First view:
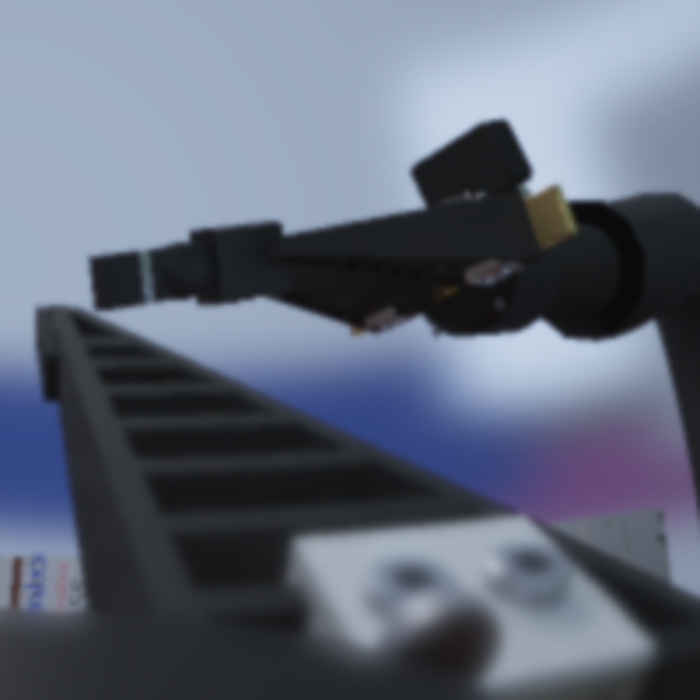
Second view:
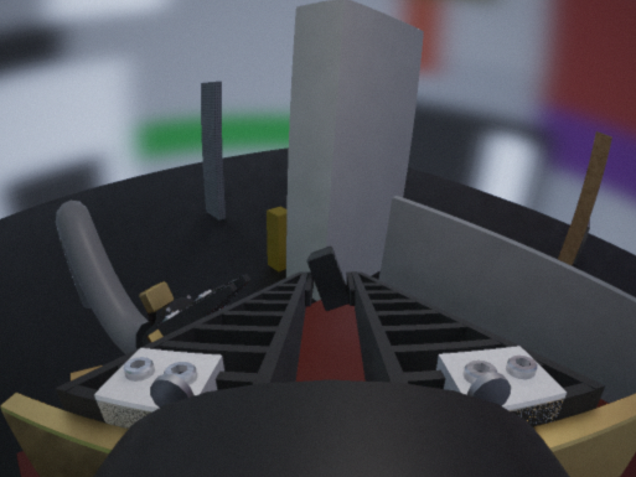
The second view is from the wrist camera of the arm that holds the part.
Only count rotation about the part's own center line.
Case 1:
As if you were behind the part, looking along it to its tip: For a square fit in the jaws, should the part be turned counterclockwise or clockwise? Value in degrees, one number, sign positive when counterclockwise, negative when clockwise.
-19

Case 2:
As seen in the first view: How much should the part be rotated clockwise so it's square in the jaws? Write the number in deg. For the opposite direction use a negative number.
-19

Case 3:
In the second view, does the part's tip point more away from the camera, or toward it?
away

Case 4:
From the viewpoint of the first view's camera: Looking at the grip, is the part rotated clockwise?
yes

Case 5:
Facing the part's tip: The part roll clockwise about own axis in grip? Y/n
yes
